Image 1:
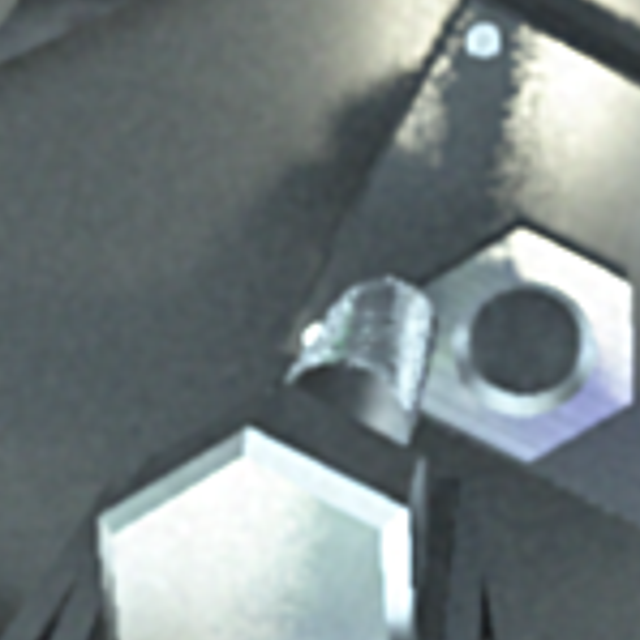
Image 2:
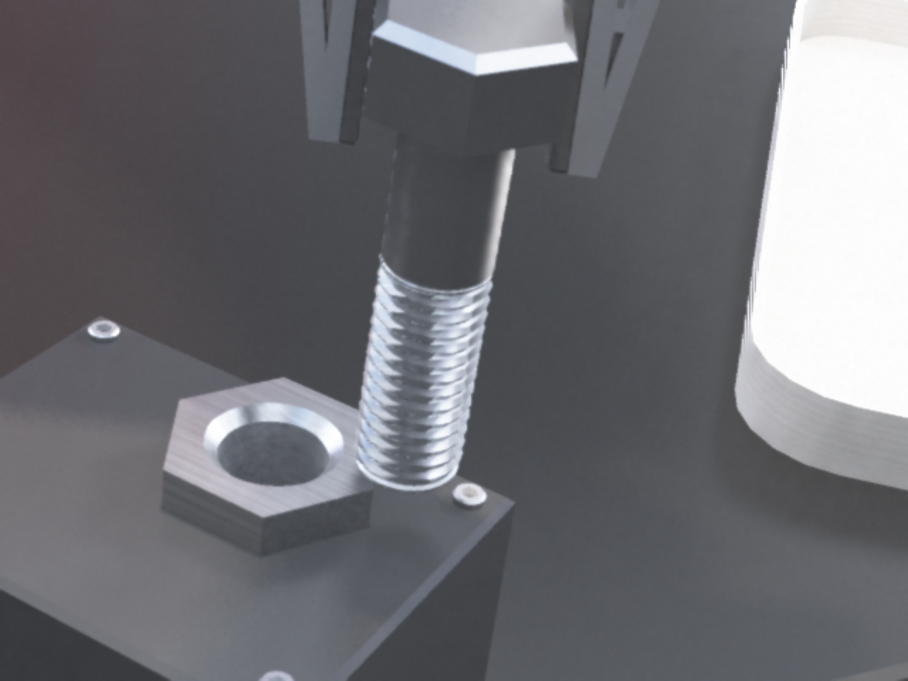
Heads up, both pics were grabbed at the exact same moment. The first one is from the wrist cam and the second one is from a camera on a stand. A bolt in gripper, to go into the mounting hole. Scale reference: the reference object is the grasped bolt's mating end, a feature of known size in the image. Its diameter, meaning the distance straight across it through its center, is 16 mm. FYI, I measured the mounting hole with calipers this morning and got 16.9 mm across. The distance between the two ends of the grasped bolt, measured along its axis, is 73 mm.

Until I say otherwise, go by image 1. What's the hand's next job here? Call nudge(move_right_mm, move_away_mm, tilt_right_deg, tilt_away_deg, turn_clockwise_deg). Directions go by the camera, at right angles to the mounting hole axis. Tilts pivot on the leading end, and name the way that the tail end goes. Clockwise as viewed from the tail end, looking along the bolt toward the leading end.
nudge(20.2, -0.1, 2, 3, 0)

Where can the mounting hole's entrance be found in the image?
(524, 347)

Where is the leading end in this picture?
(384, 330)

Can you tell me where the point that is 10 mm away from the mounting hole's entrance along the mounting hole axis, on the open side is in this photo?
(524, 374)

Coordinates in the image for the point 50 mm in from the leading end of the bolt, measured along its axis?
(311, 483)

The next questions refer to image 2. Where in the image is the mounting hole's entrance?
(274, 443)

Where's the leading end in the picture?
(406, 460)

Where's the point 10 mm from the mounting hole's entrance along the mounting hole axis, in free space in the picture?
(278, 388)

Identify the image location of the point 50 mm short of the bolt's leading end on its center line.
(451, 169)

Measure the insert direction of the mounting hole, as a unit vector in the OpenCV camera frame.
[-0.12, 0.83, 0.54]

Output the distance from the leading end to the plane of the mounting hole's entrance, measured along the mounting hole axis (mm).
2 mm

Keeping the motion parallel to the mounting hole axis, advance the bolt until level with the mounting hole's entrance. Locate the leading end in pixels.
(404, 472)

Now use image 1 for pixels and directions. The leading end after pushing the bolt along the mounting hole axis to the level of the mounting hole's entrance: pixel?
(385, 325)
